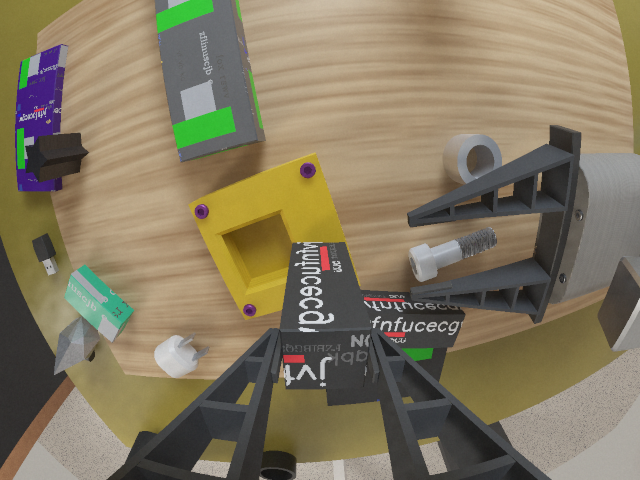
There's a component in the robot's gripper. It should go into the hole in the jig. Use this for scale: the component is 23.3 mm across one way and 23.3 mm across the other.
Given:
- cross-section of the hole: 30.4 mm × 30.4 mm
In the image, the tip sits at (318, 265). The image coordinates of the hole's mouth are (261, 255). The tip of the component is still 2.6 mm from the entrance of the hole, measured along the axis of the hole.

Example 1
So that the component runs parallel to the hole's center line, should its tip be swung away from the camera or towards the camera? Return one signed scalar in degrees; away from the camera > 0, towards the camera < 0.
0
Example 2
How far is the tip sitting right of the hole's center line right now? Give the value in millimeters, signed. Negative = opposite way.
+26.9
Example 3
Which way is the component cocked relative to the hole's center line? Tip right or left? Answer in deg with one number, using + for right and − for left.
-1
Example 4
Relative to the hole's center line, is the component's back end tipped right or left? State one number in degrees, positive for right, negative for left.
+1
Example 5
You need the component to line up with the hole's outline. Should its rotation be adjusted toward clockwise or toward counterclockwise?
It should be adjusted toward counterclockwise.
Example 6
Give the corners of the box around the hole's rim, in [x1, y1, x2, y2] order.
[220, 214, 303, 291]
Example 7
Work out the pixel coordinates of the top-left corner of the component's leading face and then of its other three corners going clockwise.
(293, 243), (343, 242), (342, 286), (295, 287)
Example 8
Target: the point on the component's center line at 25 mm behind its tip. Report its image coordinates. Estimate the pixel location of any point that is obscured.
(320, 293)
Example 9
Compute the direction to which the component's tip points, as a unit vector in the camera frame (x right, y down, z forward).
[-0.03, -0.34, 0.94]
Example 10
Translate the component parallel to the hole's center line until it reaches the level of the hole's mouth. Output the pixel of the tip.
(318, 263)
